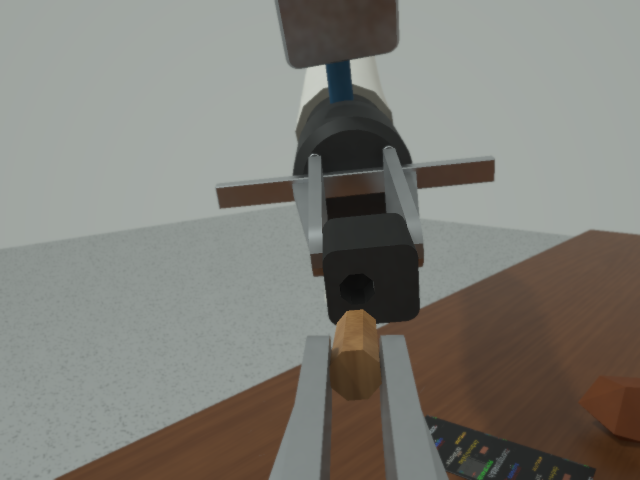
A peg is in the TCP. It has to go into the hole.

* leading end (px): [357, 329]
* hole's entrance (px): [357, 289]
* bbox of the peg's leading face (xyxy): [337, 309, 377, 348]
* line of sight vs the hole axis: 29°
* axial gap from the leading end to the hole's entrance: 22.6 mm
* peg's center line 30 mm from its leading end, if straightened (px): [365, 410]
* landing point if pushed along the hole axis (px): [352, 286]

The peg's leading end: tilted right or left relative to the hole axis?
right

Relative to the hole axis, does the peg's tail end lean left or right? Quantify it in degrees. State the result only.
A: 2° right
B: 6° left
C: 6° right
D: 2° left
D

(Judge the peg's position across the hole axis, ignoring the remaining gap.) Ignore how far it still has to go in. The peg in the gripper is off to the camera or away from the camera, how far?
To the camera, 1.1 mm.

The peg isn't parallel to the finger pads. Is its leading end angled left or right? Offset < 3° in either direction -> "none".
none

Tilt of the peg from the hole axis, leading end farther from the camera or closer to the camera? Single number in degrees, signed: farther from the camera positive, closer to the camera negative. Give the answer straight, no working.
18

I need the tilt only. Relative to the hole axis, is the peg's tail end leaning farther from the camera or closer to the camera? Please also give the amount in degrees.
closer, 18°

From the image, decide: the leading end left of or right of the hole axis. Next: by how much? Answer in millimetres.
left, 1.3 mm

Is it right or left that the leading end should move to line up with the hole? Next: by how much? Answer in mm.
right, 1.3 mm
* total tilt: 18°
